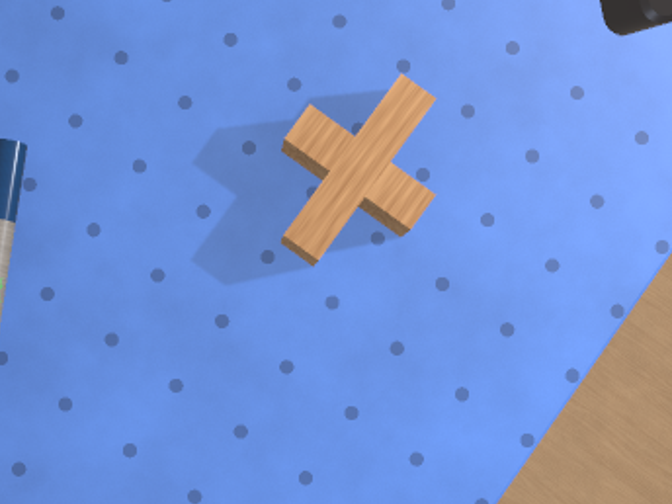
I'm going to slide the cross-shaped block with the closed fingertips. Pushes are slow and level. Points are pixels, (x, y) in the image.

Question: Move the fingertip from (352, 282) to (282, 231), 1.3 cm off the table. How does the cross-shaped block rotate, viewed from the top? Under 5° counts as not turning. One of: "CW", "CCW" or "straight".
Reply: CW
